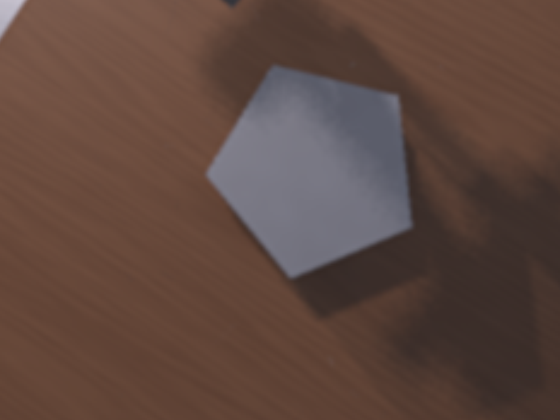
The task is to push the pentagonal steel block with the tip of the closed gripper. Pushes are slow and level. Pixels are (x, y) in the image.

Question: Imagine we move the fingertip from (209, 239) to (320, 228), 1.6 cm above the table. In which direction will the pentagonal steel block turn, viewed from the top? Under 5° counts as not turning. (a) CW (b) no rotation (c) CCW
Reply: c
